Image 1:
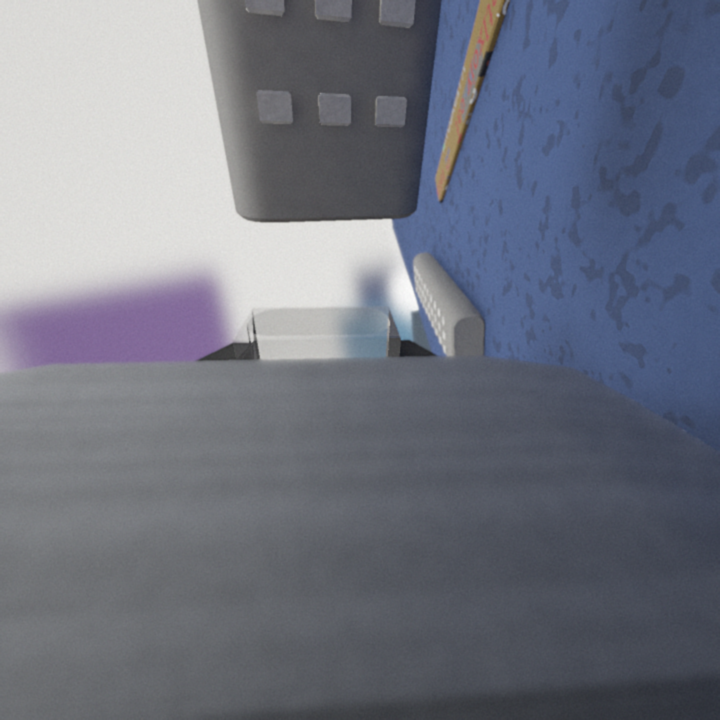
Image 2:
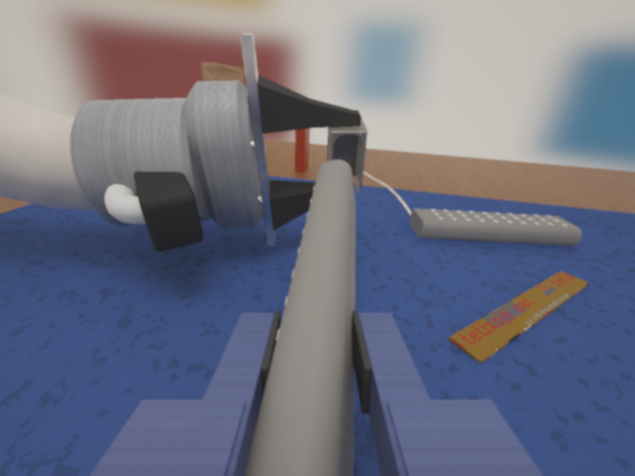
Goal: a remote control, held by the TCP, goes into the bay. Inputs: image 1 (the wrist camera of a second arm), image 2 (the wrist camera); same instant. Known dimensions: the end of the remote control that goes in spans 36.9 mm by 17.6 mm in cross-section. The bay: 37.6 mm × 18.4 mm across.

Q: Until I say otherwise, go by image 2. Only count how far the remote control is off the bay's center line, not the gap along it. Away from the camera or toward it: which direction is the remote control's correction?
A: Toward the camera.

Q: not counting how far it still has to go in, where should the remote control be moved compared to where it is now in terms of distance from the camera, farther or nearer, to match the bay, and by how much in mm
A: nearer, 2 mm

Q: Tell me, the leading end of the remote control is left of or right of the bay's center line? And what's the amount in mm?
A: Left, 8 mm

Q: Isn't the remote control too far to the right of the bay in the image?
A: No

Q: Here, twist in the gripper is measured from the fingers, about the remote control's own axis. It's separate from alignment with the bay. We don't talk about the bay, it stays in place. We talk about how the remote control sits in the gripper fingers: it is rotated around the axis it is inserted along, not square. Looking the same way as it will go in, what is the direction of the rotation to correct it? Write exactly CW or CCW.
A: CW

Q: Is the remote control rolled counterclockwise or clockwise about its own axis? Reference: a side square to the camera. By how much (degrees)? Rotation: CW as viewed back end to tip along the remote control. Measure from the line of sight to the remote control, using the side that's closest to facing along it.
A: Counterclockwise, 13.2°

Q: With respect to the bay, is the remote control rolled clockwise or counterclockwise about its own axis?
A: Counterclockwise

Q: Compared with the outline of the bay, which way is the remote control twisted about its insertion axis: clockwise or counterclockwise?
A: It's twisted counterclockwise.

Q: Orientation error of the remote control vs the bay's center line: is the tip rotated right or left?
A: Right
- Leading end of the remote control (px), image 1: (328, 212)
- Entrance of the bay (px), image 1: (319, 320)
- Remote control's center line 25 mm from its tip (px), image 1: (324, 50)
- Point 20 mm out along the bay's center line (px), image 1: (315, 243)
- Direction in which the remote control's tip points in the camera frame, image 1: [-0.03, 0.81, 0.59]
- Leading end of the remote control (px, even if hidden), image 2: (337, 191)
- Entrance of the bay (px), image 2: (347, 164)
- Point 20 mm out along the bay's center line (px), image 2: (350, 179)
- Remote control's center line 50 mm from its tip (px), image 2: (331, 247)
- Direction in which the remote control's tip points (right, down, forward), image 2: [0.11, -0.61, 0.78]
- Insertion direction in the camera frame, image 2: [0.00, -0.61, 0.79]
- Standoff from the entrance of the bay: 28 mm
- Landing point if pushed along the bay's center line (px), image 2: (335, 170)
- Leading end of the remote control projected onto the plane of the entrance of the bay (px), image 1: (332, 331)

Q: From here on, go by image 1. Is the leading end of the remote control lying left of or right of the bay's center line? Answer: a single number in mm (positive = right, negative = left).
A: 3

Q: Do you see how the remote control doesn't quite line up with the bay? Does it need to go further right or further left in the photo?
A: It needs to go further left.

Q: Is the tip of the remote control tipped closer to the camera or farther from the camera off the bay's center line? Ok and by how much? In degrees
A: Farther, 6.3°
